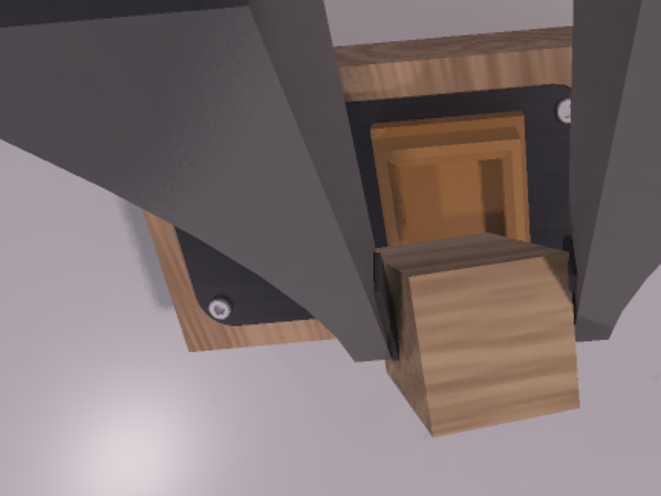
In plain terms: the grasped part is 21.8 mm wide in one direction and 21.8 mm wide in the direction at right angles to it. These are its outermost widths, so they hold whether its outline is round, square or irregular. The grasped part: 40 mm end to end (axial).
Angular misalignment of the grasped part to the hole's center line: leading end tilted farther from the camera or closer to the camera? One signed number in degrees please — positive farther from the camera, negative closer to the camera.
14
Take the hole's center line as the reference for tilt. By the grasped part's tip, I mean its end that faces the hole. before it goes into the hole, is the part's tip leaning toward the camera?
no
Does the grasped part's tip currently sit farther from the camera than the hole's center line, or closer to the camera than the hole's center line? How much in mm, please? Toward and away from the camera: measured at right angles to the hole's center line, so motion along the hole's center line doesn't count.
Farther, 3 mm
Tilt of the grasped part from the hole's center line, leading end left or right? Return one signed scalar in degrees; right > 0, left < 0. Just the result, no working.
-13
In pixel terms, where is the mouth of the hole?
(455, 218)
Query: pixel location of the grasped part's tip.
(436, 303)
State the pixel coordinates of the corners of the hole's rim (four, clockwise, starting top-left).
(397, 169), (502, 160), (509, 263), (412, 272)
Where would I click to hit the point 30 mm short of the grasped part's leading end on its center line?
(480, 333)
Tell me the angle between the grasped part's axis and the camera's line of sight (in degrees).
15°
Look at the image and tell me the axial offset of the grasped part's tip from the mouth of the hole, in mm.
43 mm
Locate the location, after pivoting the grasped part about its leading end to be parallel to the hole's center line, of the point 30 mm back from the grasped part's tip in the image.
(434, 380)
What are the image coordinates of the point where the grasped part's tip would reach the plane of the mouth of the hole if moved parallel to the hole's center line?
(437, 230)
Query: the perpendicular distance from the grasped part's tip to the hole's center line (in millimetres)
5 mm
